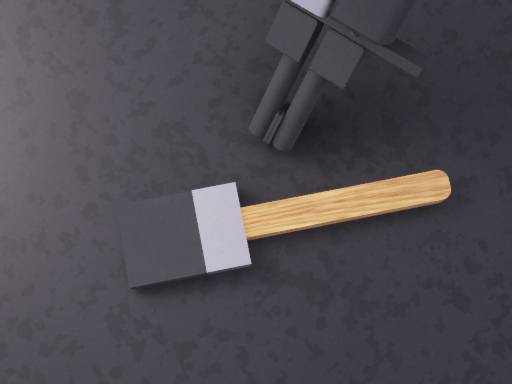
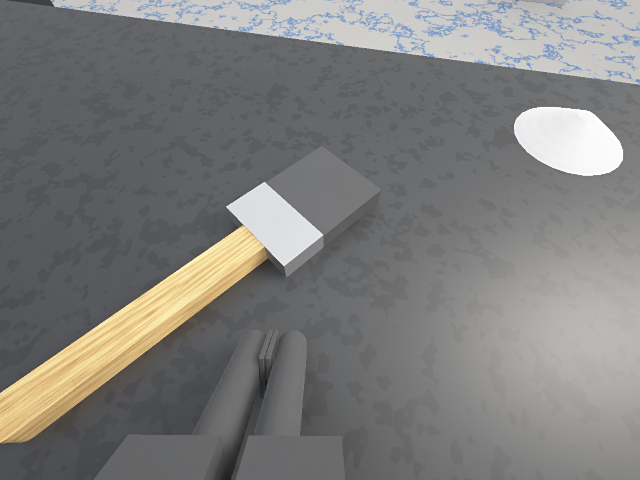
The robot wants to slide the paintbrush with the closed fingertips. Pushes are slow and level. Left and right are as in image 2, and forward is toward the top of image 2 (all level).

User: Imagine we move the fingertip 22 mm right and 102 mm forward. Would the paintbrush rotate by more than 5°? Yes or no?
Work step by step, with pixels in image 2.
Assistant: The push goes from (274, 347) to (322, 173).
In image 2, it goes mostly up.
The center of mass is at (248, 246).
The push's line passes right of the center of mass.
Pushing up, right of the center of mass, turns it counterclockwise.
Answer: Yes

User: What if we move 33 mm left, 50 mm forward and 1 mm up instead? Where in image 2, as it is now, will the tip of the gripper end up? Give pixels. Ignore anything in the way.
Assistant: (217, 245)
